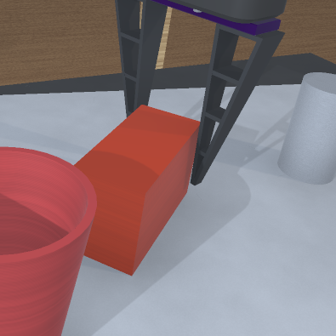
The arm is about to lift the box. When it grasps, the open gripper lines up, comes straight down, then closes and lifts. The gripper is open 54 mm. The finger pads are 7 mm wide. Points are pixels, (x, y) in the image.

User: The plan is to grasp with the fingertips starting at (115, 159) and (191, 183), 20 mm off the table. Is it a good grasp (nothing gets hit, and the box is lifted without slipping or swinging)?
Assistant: Yes
